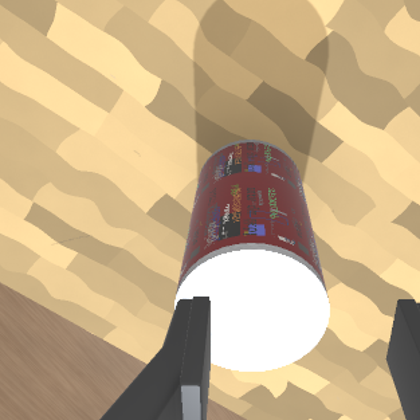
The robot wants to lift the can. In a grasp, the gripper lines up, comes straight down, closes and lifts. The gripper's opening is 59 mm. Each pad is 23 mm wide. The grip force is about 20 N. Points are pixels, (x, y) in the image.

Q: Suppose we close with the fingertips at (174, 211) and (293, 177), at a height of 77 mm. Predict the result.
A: It slips out as the fingers close.
